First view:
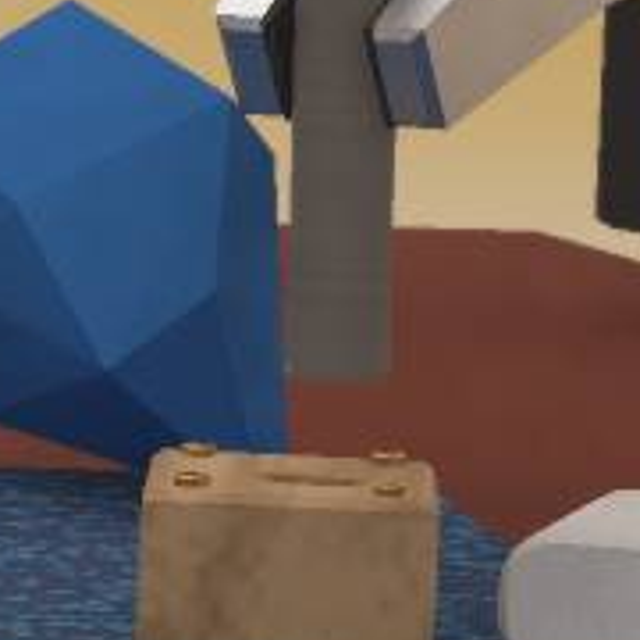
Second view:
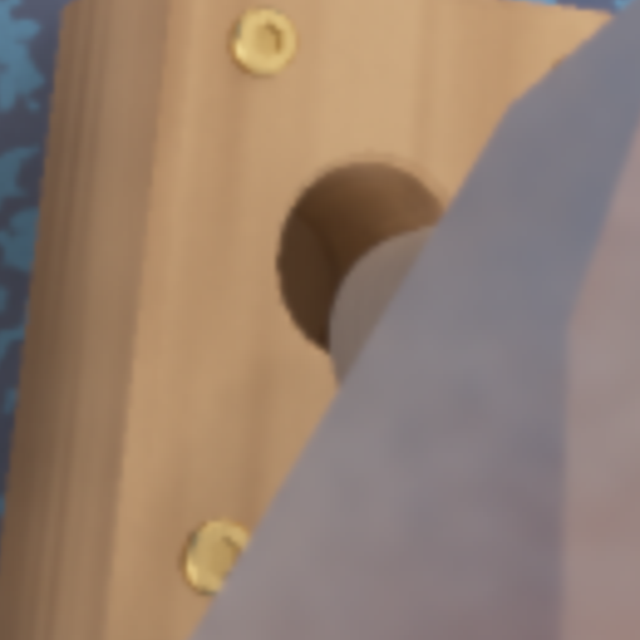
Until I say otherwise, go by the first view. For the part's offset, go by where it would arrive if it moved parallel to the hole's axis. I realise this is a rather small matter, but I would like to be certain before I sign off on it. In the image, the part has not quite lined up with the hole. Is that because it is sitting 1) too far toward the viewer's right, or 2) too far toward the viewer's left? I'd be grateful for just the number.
1
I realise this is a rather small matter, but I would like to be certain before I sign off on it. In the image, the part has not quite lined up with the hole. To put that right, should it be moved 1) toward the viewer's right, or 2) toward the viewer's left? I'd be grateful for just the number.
2
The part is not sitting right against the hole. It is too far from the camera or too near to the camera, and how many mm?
Too far from the camera, by 5.7 mm.
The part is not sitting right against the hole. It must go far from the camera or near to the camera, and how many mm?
Near to the camera, by 5.7 mm.
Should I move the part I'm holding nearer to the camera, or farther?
I should move it nearer.
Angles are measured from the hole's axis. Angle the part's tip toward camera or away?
toward
